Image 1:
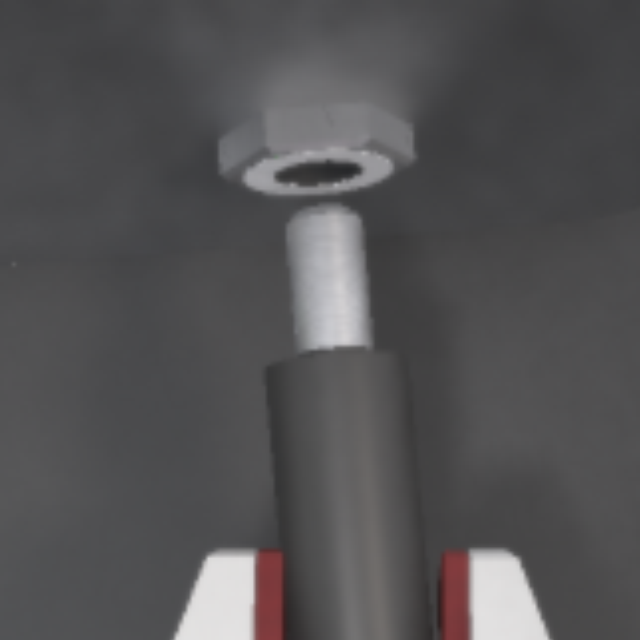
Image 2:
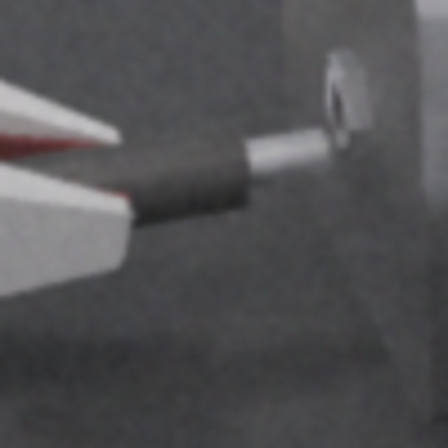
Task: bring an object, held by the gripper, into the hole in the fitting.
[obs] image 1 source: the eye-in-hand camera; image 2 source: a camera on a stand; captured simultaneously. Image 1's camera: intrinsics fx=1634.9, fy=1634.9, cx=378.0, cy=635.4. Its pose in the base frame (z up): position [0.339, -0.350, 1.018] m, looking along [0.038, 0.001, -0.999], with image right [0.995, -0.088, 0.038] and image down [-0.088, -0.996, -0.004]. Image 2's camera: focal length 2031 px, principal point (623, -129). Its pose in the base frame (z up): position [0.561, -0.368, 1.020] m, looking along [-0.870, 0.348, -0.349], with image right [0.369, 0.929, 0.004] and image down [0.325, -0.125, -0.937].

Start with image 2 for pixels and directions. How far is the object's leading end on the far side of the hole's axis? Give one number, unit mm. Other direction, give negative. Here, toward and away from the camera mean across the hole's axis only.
2.4
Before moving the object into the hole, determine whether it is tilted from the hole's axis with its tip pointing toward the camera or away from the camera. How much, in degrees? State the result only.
0°
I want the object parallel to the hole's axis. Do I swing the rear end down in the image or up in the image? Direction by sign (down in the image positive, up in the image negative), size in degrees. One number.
0
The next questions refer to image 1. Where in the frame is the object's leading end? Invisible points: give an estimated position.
(322, 212)
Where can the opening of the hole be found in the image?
(318, 173)
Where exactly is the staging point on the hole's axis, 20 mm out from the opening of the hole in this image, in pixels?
(344, 464)
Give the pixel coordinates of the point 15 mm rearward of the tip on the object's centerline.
(341, 420)
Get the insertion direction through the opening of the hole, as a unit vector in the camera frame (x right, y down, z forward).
[-0.09, -1.00, 0.00]
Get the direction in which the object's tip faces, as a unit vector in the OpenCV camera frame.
[-0.09, -1.00, 0.00]
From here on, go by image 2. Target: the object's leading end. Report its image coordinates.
(329, 149)
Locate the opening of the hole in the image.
(337, 106)
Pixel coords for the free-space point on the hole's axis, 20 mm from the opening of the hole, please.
(172, 134)
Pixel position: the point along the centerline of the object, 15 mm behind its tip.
(207, 171)
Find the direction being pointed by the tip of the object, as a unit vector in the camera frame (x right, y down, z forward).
[0.93, -0.13, 0.35]
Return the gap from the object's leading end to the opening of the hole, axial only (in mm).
1.3
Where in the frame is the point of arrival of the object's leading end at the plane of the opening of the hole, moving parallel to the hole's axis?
(339, 147)
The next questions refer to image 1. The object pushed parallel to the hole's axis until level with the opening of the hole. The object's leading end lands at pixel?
(321, 194)
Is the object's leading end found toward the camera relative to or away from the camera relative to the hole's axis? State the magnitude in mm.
5.5 mm away
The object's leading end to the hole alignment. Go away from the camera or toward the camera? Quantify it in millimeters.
5.5 mm toward
